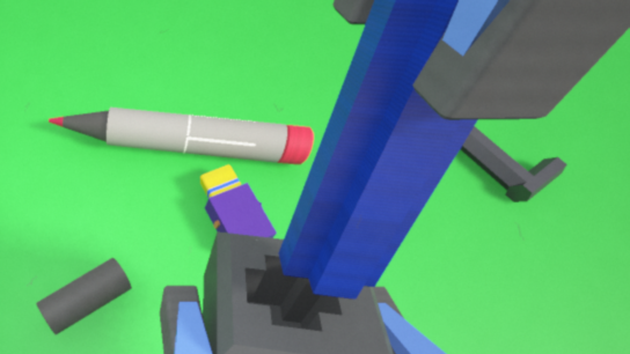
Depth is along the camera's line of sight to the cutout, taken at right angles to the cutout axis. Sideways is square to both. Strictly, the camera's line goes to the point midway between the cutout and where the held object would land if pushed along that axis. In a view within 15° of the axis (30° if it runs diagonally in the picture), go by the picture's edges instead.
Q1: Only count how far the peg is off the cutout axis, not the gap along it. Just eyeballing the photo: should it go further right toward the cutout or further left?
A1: It should go further left.
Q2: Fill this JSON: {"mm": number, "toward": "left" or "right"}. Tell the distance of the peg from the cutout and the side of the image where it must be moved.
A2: {"mm": 2.9, "toward": "left"}
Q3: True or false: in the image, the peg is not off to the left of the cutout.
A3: True
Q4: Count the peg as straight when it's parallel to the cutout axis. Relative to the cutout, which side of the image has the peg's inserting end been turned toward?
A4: Right
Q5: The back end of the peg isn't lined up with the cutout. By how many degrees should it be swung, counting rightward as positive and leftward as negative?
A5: +7°
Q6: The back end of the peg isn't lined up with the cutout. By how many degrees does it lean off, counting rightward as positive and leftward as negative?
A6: -7°
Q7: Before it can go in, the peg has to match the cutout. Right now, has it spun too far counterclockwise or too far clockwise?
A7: clockwise
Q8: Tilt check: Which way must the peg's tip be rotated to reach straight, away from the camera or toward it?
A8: The tip must be rotated 11° away from the camera.
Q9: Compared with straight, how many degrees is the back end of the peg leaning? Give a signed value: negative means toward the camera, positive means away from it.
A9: +11°
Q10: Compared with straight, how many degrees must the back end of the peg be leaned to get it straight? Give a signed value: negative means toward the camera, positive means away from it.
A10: -11°
